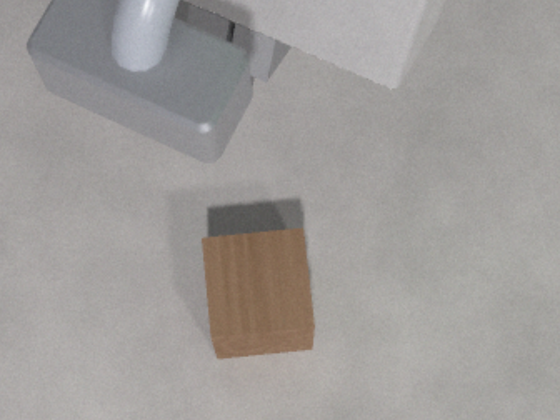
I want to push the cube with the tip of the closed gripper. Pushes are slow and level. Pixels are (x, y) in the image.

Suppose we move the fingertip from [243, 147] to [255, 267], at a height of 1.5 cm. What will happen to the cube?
It slides along with almost no turn.
